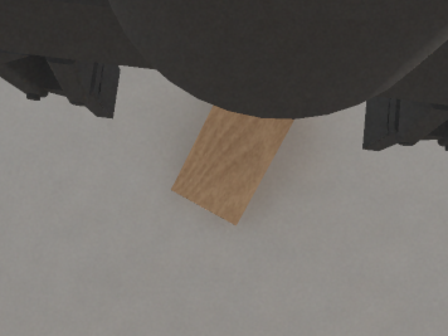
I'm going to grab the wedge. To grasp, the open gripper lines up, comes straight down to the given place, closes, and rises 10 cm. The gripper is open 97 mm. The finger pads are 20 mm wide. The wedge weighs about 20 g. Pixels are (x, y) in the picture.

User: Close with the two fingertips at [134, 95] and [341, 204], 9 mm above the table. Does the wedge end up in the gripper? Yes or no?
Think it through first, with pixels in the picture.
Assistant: Way in: clear.
The fingers overlap it by 13 mm from their tips.
Width at the pads: 30 mm
Once gripped, the pads press on it head-on.
Weight: about 20 g
Center of mass: [247, 126], 9 mm horizontally from the middle of where it's gripped
The pads can hold that.
Answer: Yes
